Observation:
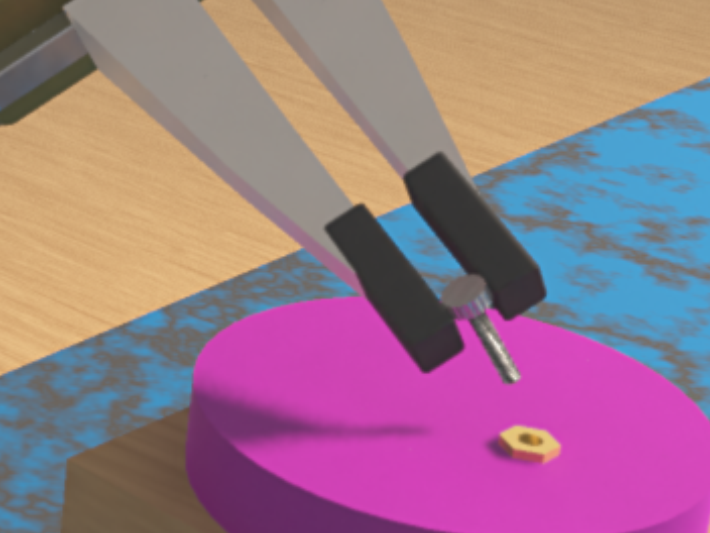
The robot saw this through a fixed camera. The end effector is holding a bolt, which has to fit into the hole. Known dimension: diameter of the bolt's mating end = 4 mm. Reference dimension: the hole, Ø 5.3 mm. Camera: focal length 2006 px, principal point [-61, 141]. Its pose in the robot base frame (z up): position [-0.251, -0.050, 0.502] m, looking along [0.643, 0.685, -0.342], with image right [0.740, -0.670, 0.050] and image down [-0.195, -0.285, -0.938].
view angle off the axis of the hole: 64°
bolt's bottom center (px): [511, 378]
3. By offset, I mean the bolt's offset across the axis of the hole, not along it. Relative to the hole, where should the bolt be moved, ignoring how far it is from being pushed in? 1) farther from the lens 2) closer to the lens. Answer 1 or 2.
2
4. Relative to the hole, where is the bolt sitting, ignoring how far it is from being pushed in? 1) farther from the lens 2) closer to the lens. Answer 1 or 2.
1
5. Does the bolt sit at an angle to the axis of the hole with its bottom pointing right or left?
right
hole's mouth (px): [530, 439]
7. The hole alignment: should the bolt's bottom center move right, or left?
right
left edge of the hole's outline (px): [516, 436]
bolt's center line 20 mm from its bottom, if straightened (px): [526, 288]
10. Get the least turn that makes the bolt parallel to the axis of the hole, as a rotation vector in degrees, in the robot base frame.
[17, 30, 0]
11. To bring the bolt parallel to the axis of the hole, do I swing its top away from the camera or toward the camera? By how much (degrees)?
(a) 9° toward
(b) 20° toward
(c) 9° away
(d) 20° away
d
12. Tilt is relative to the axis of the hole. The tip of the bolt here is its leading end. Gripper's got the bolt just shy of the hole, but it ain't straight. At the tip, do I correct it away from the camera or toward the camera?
Toward
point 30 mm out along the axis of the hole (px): [553, 304]
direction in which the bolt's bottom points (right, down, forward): [0.51, 0.75, 0.41]
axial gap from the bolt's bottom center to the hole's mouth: 9 mm
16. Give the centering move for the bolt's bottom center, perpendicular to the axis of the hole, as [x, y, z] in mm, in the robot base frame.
[-4.0, -8.4, 0.0]
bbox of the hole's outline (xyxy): [516, 433, 543, 446]
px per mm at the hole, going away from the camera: 2.2
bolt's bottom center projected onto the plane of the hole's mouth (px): [505, 418]
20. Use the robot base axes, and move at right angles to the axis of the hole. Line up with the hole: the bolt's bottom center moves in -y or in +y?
-y
